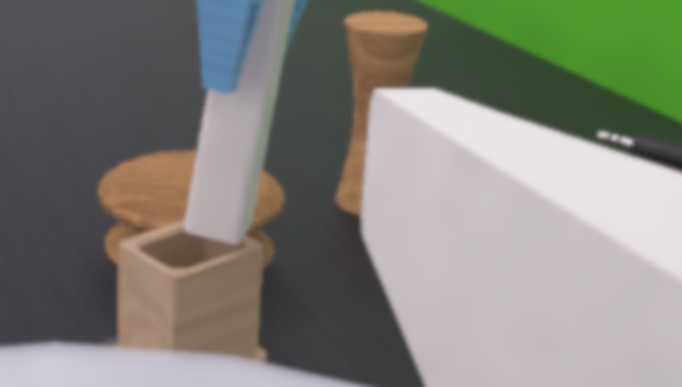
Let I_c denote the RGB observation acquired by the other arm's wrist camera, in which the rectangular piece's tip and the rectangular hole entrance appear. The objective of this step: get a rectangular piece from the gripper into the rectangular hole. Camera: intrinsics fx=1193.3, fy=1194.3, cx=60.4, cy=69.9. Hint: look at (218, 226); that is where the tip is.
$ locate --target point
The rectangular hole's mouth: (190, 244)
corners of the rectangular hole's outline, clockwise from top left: (133, 244), (203, 221), (247, 244), (176, 269)
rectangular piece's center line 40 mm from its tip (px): (251, 45)
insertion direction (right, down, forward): [0.00, 0.95, 0.31]
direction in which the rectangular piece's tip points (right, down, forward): [-0.15, 0.97, 0.22]
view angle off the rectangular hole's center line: 64 degrees
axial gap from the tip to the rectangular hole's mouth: 1.9 mm
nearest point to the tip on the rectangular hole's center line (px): (191, 236)
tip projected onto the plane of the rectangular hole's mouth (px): (217, 234)
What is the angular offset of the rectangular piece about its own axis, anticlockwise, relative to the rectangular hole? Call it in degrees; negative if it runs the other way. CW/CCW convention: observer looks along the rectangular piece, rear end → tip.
36
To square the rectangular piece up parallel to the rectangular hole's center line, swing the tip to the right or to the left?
right
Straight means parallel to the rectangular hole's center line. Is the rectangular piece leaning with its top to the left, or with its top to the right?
Top to the right
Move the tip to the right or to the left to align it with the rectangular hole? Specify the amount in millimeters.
left, 5.7 mm
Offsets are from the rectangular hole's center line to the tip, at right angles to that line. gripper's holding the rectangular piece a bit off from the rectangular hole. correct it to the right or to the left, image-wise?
to the left
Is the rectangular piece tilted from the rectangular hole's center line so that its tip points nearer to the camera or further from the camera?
nearer
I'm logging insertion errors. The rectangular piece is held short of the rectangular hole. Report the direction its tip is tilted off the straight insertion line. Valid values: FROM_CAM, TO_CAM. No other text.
TO_CAM
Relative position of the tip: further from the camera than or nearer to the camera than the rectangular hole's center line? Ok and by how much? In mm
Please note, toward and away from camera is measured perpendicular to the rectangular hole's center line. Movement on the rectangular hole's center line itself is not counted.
further, 5.7 mm
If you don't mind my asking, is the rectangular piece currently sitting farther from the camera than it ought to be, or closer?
farther
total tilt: 10 degrees
